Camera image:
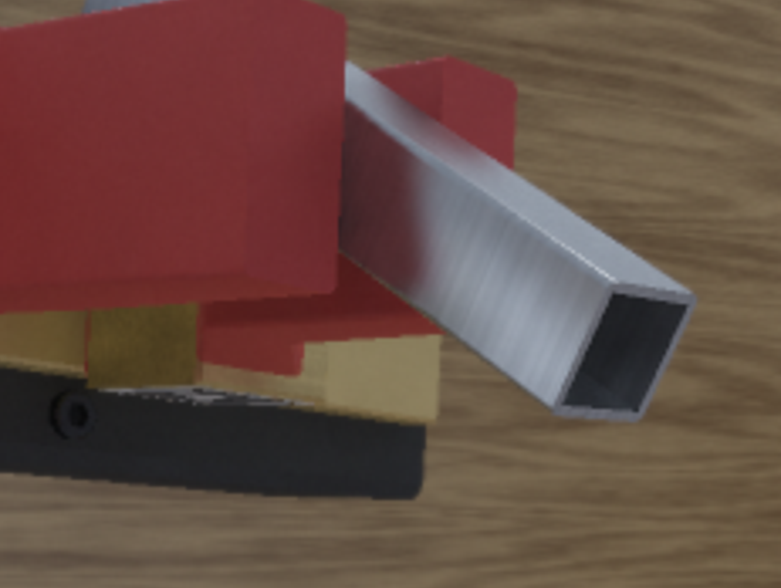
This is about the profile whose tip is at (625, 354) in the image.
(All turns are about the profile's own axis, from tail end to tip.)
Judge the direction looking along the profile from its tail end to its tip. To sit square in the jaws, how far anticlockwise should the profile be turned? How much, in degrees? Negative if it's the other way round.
3.5

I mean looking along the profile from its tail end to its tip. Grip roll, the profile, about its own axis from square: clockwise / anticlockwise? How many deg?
3.5° clockwise
